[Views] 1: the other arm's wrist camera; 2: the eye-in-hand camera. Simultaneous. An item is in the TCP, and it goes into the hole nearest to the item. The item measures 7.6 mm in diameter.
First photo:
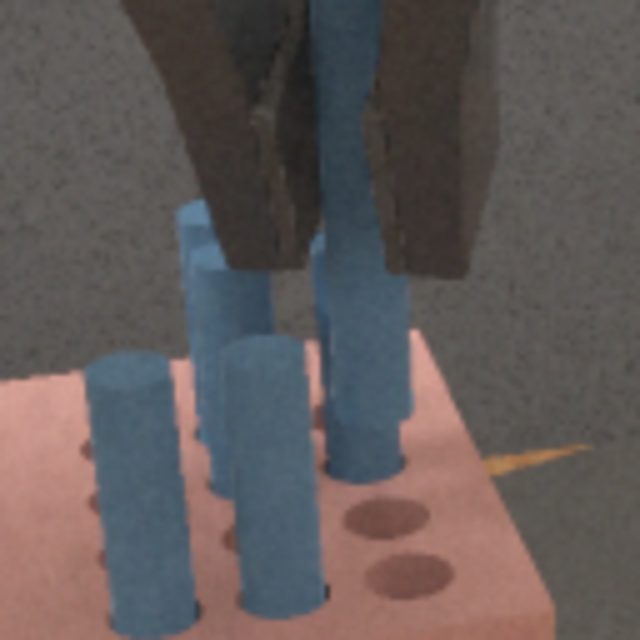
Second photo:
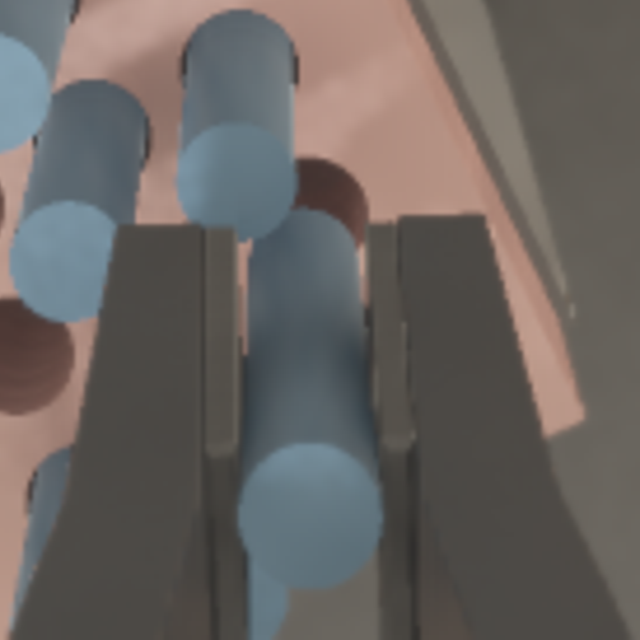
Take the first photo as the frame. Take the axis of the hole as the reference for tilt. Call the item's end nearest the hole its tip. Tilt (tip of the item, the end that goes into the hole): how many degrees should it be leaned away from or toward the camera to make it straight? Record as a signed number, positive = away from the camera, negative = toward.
3°
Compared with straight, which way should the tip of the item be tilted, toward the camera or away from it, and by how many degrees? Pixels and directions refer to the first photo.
Away from the camera, 3°
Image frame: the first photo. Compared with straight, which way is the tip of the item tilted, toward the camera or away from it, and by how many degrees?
Toward the camera, 3°
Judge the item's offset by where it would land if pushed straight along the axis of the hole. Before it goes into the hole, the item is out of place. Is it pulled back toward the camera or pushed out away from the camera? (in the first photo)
Pushed out
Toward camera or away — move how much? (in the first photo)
1 mm toward the camera.
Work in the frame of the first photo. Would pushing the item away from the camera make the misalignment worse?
Yes
